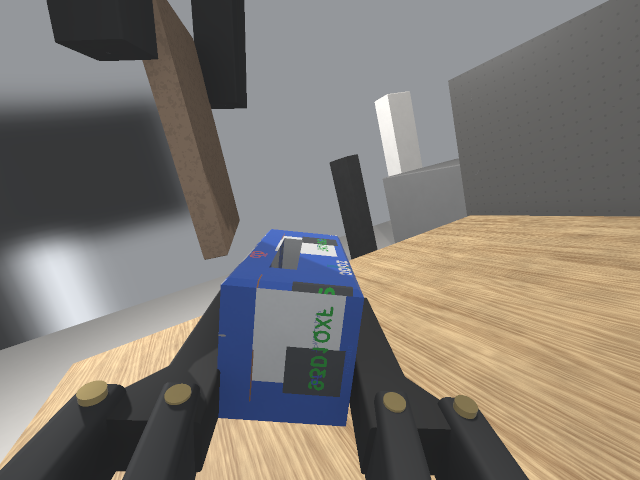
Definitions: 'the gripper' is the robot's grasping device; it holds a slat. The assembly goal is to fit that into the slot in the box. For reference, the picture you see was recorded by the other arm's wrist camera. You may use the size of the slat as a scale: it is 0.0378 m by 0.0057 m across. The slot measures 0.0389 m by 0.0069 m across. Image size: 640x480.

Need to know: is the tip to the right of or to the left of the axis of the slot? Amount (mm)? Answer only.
left, 19.5 mm
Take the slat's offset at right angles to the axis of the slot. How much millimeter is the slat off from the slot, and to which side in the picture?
19.5 mm to the left
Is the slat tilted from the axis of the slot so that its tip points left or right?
right
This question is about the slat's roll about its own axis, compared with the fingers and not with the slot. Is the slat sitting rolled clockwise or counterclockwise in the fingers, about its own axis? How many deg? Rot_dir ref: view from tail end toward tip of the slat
counterclockwise, 16°
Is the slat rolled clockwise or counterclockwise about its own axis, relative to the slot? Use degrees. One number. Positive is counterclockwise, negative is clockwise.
9
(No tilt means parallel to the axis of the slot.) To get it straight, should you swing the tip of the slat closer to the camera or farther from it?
closer
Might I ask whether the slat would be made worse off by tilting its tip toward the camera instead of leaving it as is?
No
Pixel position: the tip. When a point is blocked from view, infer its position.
[225, 236]
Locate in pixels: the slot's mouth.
[289, 250]
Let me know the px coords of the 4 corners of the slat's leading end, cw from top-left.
[224, 223], [240, 220], [227, 255], [204, 260]
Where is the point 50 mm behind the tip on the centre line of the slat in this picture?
[174, 50]
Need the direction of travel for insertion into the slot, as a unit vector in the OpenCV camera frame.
[-0.11, 0.97, 0.20]
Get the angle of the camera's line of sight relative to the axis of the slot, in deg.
76°
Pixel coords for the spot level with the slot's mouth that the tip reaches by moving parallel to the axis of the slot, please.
[225, 244]
